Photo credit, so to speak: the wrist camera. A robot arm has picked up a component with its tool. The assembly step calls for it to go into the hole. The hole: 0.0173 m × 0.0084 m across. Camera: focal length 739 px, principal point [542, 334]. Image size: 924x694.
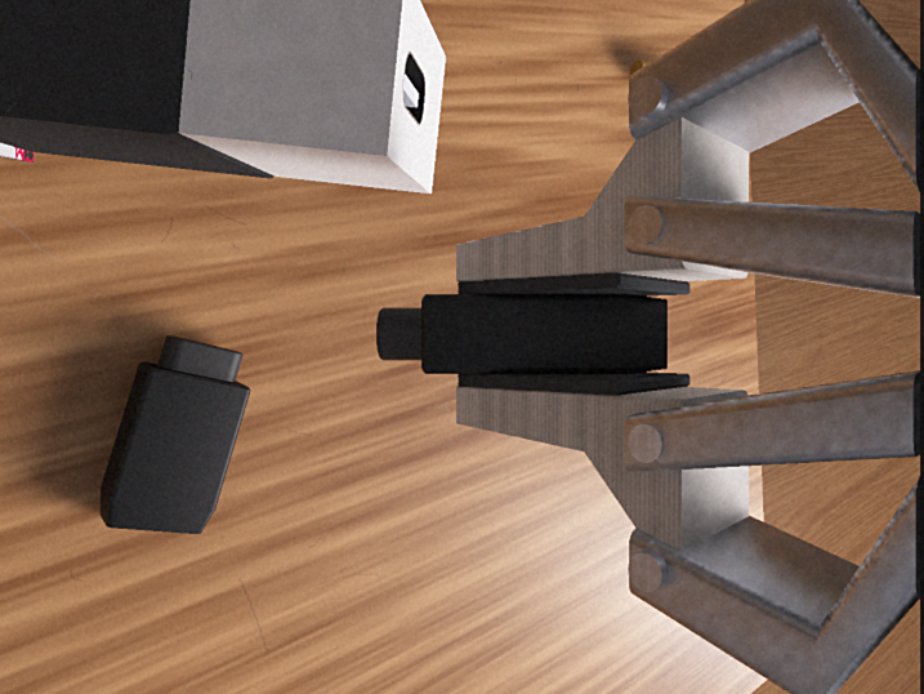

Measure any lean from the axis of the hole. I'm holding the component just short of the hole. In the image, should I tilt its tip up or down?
Up

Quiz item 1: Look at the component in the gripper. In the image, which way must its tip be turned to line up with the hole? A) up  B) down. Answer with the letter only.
A

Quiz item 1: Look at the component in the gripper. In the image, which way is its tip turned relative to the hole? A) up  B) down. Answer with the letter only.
B

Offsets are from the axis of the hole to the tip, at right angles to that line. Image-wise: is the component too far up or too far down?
Too far down

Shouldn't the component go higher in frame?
Yes

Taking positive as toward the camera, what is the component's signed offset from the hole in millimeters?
+12.0 mm

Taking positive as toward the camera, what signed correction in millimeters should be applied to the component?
-12.0 mm

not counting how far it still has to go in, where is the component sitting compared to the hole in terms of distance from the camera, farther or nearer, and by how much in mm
nearer, 12.0 mm
